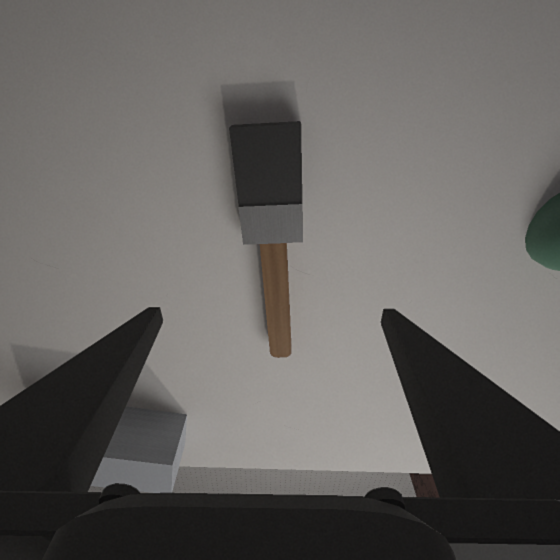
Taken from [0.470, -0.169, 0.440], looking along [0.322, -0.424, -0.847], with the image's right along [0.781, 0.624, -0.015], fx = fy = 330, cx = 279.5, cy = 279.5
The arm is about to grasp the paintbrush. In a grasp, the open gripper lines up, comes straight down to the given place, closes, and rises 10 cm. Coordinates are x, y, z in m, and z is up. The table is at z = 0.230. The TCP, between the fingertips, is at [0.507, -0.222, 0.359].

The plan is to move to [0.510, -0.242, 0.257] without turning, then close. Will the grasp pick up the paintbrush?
No
